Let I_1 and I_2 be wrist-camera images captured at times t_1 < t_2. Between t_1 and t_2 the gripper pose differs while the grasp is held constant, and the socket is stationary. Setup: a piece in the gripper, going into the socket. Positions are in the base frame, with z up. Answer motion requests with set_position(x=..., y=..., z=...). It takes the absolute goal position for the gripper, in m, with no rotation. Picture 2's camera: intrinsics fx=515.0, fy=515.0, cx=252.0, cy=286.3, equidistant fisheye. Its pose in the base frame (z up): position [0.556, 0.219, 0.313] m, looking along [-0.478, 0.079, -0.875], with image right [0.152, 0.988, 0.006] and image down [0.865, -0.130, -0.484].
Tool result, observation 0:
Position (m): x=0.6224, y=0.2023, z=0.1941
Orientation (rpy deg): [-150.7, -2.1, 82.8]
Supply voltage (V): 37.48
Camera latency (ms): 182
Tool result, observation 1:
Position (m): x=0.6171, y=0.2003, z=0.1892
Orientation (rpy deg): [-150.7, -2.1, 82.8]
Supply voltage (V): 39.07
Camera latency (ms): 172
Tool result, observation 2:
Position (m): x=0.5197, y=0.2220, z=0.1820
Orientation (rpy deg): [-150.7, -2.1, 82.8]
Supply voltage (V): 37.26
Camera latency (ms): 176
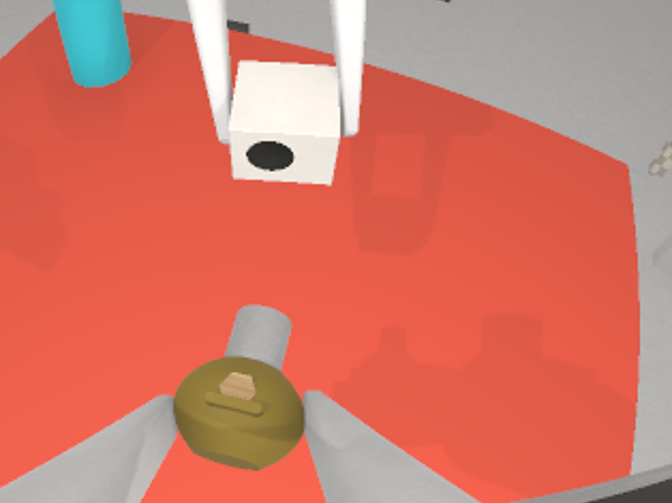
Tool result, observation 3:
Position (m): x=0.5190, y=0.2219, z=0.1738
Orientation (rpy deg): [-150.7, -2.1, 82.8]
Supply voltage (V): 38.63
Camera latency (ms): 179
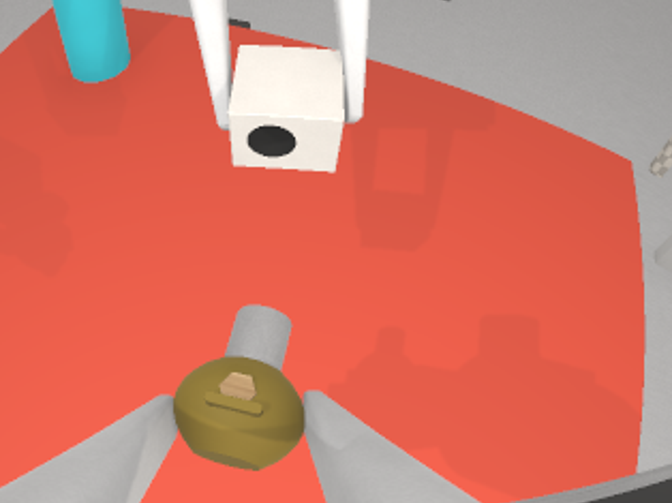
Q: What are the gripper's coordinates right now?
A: x=0.5190, y=0.2219, z=0.1738
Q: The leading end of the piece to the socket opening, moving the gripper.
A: set_position(x=0.4573, y=0.2343, z=0.1829)
